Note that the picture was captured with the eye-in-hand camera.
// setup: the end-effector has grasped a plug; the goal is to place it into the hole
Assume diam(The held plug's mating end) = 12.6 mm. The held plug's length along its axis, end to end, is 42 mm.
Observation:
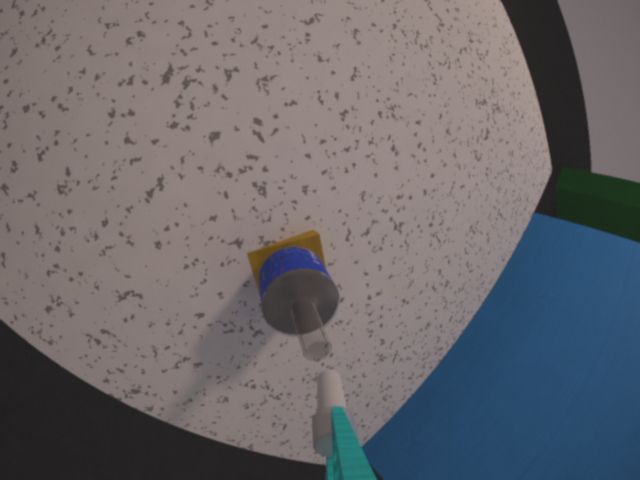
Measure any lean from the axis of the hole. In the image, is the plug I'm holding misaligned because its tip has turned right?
Yes
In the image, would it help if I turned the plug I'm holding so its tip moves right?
No
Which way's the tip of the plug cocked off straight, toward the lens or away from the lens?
Away
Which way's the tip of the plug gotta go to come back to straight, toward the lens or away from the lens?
Toward
